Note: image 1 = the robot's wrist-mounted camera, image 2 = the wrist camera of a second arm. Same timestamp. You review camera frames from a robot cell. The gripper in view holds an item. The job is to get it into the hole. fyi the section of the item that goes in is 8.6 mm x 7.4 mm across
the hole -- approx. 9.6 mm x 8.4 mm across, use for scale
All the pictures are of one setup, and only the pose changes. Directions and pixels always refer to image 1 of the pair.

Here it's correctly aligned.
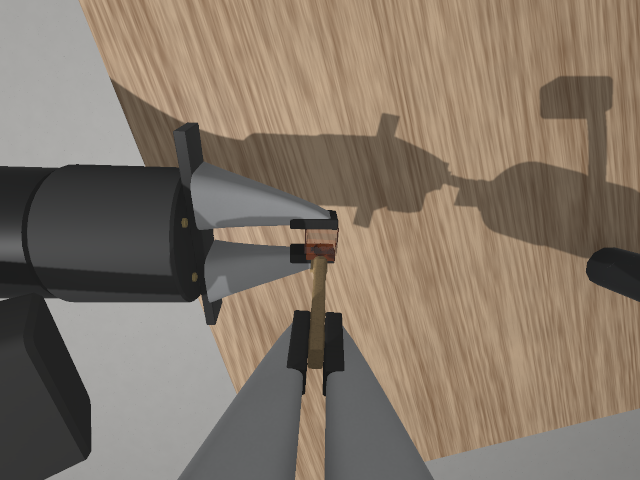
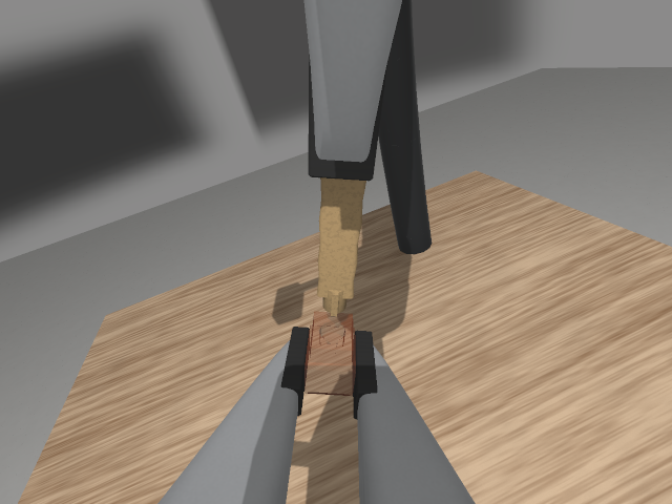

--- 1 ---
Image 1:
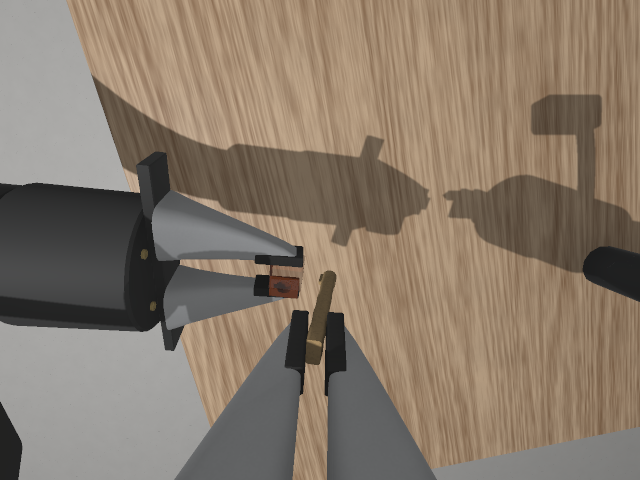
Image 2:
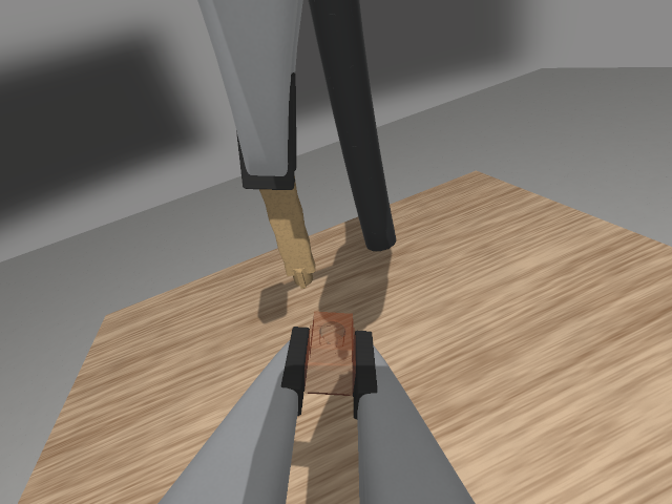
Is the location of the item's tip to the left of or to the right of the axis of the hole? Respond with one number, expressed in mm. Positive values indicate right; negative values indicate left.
24.1
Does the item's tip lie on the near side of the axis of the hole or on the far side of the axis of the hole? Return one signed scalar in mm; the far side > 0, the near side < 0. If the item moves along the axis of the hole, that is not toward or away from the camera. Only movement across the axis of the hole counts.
-11.4
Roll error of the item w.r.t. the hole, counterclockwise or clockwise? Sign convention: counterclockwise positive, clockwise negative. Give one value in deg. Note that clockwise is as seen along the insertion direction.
5
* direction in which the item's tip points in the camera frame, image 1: [0.12, -0.32, 0.94]
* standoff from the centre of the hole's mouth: 0.9 mm

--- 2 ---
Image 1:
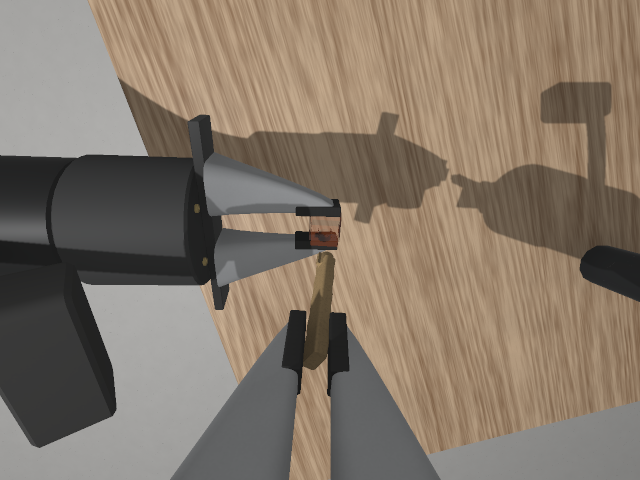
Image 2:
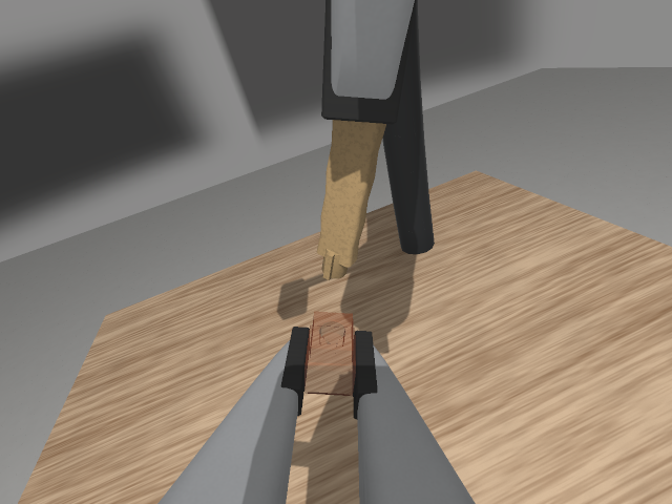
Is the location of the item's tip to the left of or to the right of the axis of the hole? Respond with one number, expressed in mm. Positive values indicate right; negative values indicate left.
1.3
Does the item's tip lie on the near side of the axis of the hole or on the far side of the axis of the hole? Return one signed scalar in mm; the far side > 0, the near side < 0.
-0.7
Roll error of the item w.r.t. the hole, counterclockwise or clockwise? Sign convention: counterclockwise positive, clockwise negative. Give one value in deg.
-28
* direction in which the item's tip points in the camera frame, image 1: [0.09, -0.55, 0.83]
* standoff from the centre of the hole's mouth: 23.9 mm

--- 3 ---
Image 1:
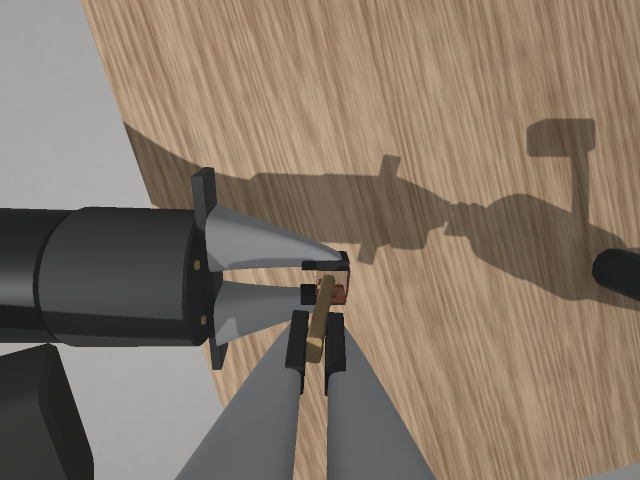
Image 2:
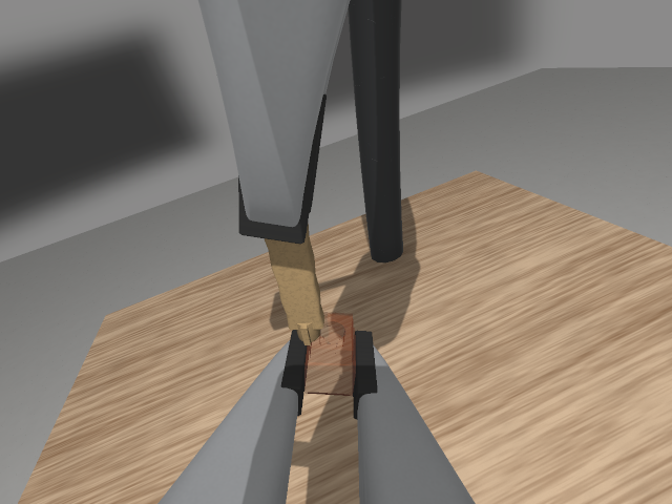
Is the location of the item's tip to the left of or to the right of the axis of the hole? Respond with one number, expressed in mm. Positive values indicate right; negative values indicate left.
-2.1
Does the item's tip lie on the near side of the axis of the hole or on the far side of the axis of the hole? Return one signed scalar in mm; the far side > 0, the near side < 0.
-7.7
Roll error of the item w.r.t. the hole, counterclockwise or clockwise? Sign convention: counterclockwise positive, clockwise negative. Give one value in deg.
0
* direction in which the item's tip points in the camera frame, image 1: [0.11, -0.27, 0.96]
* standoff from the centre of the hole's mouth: 0.7 mm
